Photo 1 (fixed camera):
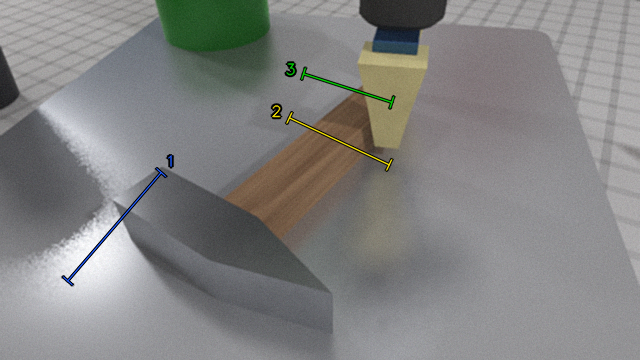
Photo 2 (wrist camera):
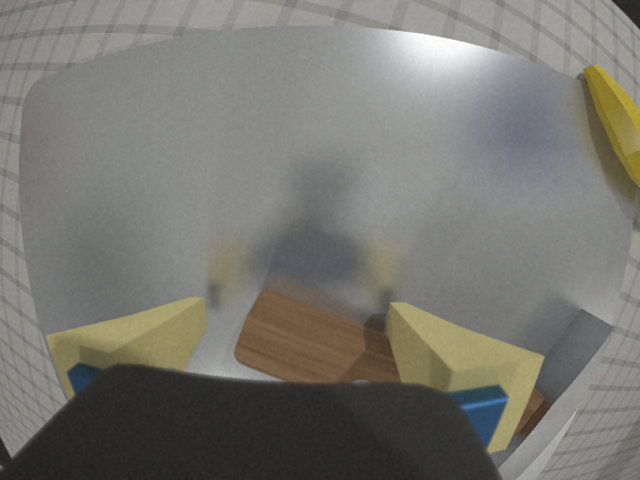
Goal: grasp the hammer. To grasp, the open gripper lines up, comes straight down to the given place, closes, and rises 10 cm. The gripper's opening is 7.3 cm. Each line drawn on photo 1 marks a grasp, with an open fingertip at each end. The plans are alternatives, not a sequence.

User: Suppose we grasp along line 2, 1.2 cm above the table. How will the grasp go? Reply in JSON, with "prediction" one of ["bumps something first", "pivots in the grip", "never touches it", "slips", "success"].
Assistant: {"prediction": "pivots in the grip"}

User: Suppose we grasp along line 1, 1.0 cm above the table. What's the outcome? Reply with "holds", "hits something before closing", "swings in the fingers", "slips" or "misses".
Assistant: slips
